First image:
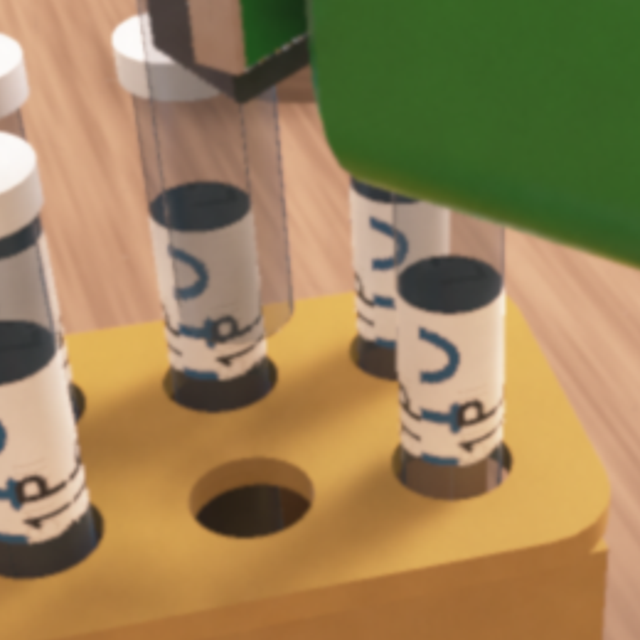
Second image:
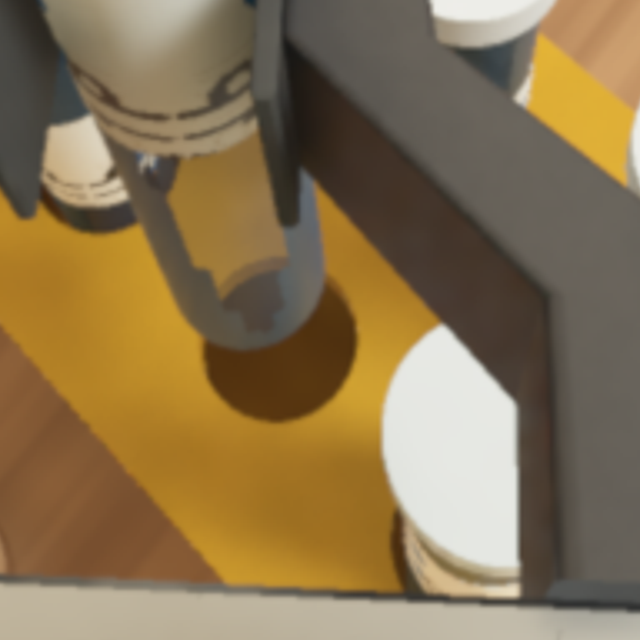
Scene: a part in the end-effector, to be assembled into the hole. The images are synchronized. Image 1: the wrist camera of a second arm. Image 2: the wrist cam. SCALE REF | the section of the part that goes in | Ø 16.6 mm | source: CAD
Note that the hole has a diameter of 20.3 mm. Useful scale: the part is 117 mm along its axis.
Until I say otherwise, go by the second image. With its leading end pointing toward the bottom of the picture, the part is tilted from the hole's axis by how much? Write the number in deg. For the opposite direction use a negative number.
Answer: 0.3
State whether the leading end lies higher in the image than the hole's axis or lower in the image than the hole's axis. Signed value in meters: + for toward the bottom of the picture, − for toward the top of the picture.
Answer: 0.0017
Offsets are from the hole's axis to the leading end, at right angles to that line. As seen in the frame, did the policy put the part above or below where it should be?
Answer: Below
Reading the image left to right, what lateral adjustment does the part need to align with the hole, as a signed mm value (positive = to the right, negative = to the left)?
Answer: +0.7 mm
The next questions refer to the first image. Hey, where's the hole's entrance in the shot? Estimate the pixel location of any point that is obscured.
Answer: (251, 496)
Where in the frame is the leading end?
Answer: (237, 315)
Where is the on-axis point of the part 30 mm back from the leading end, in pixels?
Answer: (217, 132)
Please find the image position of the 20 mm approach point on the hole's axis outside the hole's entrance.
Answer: (240, 397)
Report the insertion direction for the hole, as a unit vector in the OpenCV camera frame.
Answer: [-0.02, 0.80, 0.60]
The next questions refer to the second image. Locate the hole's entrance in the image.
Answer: (278, 337)
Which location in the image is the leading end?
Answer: (247, 270)
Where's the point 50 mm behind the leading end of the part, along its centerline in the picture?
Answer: (196, 93)
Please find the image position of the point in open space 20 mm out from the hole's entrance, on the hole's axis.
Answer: (265, 295)
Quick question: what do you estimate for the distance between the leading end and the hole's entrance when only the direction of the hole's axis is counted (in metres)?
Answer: 0.0362 m
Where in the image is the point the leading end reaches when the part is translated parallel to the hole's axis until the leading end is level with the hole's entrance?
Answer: (272, 351)
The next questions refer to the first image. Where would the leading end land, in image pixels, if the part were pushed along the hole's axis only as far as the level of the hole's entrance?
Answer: (257, 502)
